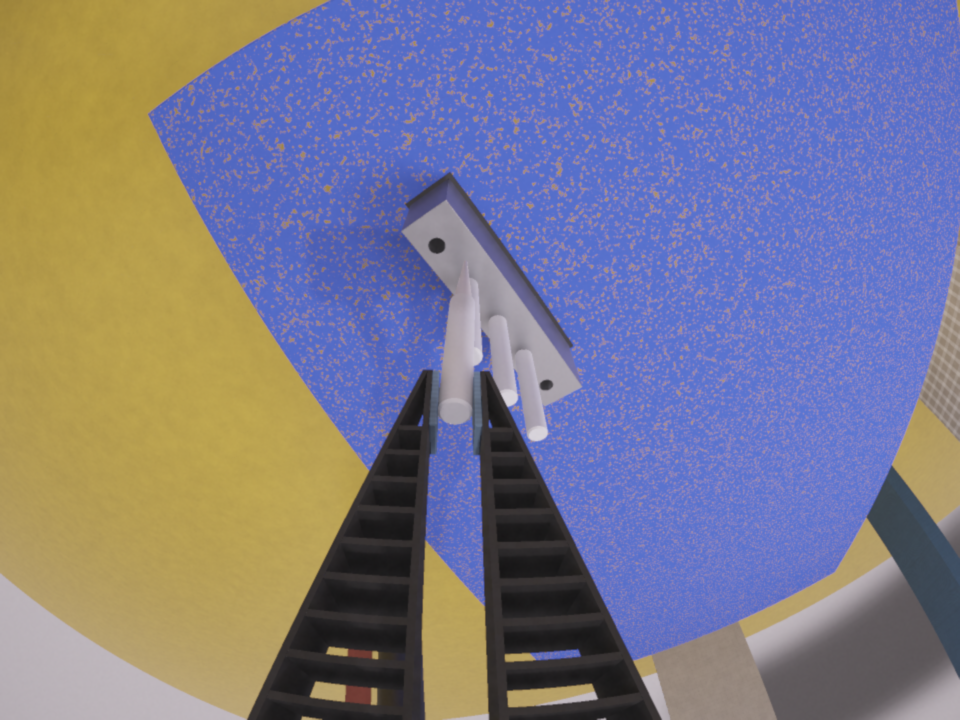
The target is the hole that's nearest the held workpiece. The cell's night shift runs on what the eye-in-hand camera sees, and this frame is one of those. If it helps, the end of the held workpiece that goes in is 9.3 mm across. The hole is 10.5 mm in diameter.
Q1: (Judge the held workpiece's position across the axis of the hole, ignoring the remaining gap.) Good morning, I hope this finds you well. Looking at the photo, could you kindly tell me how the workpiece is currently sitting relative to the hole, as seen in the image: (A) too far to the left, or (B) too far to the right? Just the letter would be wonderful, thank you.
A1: B

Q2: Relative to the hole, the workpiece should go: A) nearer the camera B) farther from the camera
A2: A

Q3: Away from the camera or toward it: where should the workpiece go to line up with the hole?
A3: Toward it

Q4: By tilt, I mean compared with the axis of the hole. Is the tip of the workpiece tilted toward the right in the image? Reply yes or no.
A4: yes
